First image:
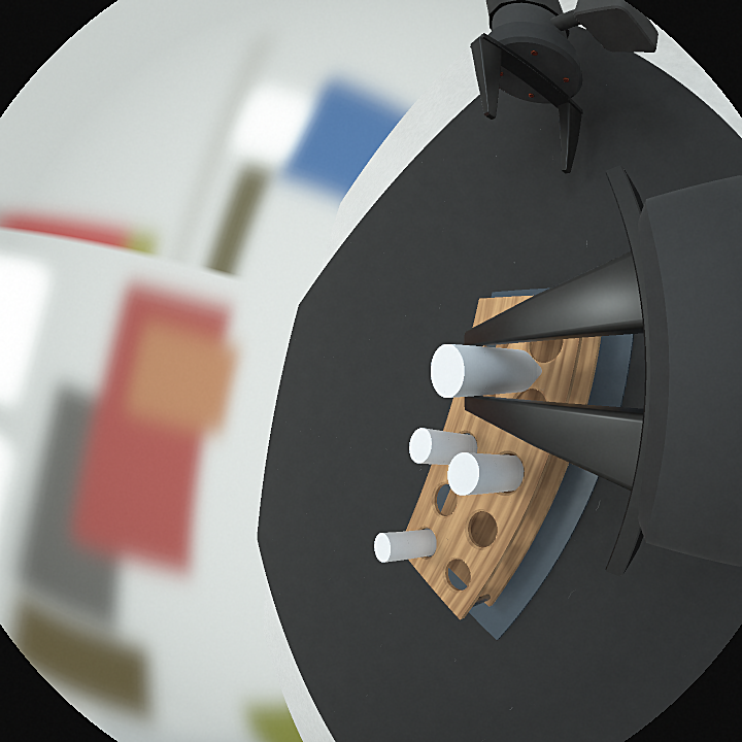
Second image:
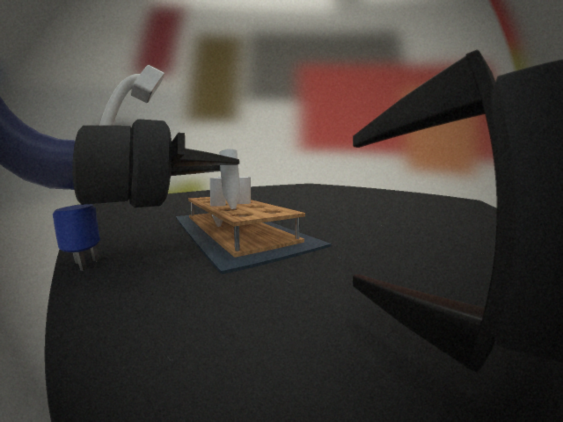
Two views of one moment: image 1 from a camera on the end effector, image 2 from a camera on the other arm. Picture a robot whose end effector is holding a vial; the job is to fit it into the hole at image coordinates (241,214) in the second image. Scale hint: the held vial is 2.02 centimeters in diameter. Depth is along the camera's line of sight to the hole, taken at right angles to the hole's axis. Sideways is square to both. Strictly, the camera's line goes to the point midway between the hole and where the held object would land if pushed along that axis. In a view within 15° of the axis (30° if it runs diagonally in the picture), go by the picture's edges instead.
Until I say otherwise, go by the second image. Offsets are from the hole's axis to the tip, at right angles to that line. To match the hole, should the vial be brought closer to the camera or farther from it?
Closer
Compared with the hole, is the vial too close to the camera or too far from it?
Too far
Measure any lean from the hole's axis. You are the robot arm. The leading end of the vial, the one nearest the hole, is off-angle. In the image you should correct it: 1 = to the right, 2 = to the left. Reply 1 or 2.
2
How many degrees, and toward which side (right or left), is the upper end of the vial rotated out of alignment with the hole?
5° to the left
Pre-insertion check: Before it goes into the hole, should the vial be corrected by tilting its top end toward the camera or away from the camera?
Its top end should be tilted 13° toward the camera.
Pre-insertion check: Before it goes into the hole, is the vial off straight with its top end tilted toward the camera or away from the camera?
Its top end is tilted 13° away from the camera.
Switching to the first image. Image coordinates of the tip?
(538, 370)
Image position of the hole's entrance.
(544, 342)
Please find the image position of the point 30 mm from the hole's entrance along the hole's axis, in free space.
(514, 322)
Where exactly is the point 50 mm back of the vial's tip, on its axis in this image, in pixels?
(472, 370)
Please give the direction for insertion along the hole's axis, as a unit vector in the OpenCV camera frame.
[0.88, 0.23, 0.42]
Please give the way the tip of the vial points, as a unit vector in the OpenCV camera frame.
[0.92, 0.00, 0.40]
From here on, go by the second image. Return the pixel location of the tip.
(233, 209)
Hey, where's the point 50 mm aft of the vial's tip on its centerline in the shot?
(229, 163)
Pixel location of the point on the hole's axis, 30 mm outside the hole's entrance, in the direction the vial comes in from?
(241, 184)
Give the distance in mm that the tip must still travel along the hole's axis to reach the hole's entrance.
3.0 mm
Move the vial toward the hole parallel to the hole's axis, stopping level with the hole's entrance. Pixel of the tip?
(233, 211)
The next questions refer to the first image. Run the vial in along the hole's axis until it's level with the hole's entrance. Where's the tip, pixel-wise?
(540, 372)
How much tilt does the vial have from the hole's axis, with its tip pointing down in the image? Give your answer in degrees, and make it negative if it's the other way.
-13
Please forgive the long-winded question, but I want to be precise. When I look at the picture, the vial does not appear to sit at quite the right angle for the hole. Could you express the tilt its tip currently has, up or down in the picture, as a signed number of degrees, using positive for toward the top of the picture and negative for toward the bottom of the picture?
+13°
